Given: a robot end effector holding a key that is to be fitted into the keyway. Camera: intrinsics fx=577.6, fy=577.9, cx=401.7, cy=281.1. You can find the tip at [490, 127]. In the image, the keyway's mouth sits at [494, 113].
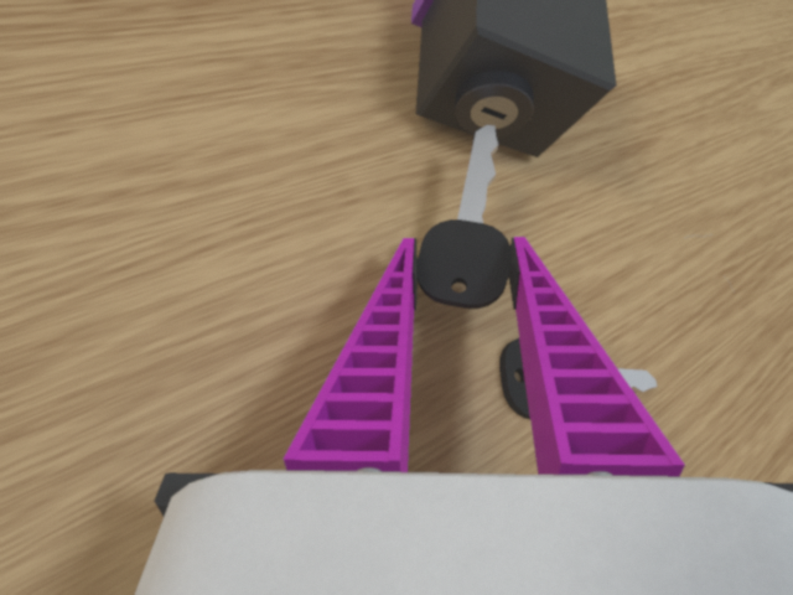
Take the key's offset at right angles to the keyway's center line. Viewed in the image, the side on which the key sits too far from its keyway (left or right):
Left

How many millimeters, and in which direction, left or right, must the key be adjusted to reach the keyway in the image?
0.9 mm, right

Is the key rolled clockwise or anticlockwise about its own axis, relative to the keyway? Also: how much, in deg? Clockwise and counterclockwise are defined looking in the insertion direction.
Anticlockwise, 27.0°

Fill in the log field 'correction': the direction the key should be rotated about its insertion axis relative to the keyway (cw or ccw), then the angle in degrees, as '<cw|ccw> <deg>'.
cw 27.0

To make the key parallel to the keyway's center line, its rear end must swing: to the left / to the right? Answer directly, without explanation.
Right

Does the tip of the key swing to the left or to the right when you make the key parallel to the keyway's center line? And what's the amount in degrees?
Left, 8.9°

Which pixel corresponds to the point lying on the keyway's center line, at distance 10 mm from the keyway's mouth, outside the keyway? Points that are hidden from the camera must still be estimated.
[494, 140]

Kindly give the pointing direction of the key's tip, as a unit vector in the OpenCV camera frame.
[0.22, -0.89, 0.39]

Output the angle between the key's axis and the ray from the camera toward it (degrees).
50.6°

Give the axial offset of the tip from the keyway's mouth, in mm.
6.3 mm

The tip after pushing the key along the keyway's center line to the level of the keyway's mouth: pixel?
[490, 110]

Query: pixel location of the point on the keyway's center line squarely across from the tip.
[494, 130]
